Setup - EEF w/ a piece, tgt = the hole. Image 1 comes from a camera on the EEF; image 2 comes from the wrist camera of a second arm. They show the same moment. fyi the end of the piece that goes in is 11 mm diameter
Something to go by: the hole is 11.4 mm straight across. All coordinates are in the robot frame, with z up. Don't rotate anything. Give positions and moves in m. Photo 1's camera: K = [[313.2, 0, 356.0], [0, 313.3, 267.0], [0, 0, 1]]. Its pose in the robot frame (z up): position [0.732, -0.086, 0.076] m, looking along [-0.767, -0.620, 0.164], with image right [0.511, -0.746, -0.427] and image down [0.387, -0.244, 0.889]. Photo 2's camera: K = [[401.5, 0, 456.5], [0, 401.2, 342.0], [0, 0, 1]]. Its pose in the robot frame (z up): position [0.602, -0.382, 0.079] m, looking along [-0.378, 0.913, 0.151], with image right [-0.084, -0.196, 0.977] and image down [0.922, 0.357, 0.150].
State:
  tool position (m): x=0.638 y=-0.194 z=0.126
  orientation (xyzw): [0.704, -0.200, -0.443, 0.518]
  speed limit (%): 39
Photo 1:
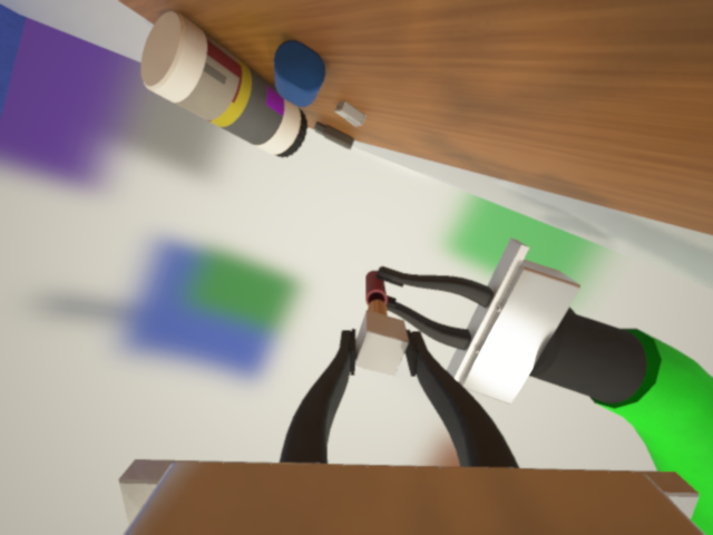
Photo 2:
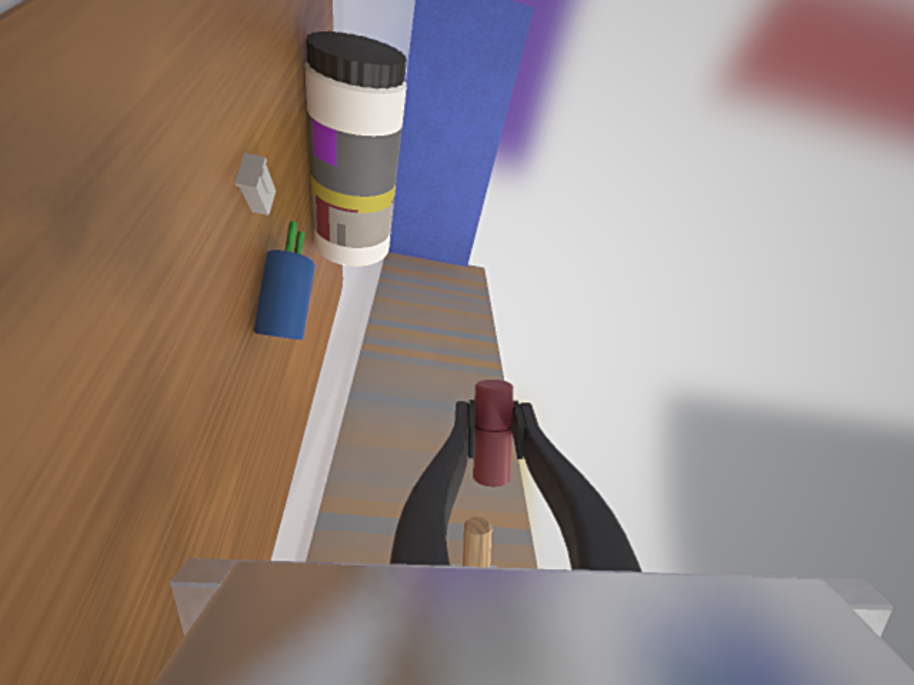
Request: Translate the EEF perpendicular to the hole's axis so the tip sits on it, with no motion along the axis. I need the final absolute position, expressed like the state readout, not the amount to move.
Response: x=0.639 y=-0.197 z=0.130

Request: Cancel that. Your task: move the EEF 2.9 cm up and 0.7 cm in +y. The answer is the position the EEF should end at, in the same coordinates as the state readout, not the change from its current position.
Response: x=0.638 y=-0.187 z=0.155
